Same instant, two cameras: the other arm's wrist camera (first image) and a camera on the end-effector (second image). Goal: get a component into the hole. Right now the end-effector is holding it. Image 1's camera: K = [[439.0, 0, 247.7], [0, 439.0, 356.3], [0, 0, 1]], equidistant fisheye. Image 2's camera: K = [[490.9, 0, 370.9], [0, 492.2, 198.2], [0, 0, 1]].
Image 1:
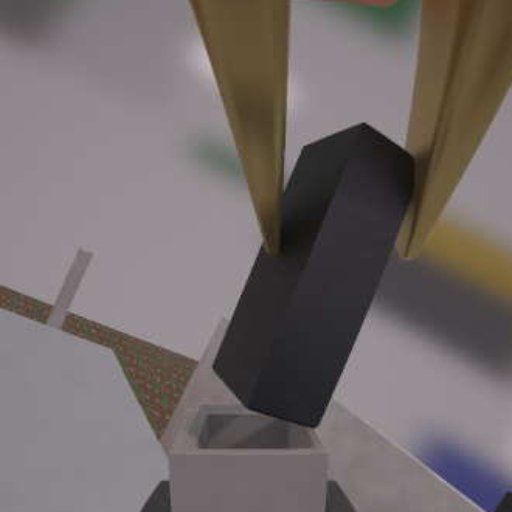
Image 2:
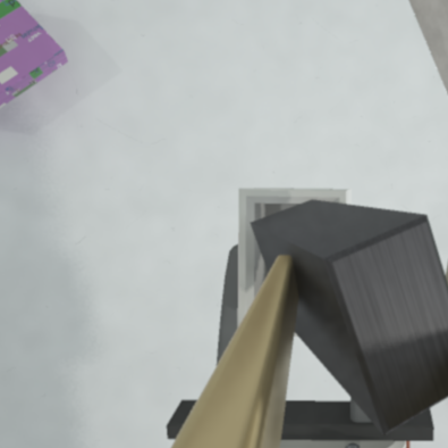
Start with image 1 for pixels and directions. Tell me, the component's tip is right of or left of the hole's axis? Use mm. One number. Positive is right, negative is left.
2.4
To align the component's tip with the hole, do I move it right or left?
left
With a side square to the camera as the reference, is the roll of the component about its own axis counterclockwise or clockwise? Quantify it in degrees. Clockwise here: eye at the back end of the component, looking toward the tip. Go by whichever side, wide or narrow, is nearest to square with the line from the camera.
counterclockwise, 26 degrees
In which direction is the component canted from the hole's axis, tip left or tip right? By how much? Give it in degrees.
left, 22 degrees
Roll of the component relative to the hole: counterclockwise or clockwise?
counterclockwise
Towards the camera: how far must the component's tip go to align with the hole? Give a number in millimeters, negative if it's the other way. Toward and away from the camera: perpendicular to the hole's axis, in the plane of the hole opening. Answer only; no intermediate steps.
1.7
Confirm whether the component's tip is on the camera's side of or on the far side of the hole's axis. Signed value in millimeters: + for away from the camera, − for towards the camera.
1.7
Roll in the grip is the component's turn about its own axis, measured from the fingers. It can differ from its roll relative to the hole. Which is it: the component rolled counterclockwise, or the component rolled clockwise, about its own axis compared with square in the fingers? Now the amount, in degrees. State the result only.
counterclockwise, 20 degrees
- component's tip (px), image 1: [258, 398]
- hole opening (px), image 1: [248, 423]
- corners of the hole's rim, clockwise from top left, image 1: [207, 406], [289, 406], [304, 445], [192, 445]
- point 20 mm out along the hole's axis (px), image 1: [248, 335]
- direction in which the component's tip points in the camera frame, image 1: [-0.38, 0.92, 0.12]
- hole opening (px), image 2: [292, 263]
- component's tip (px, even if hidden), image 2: [298, 260]
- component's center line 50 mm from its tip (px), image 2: [373, 304]
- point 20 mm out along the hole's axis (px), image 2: [279, 276]
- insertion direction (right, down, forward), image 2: [-0.01, -0.03, 1.00]
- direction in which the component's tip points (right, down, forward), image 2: [-0.39, -0.04, 0.92]
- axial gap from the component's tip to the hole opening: 5.5 mm
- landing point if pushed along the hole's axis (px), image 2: [301, 257]
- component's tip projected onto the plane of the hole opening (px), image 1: [258, 421]
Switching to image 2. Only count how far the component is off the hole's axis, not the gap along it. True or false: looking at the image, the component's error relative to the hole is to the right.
True
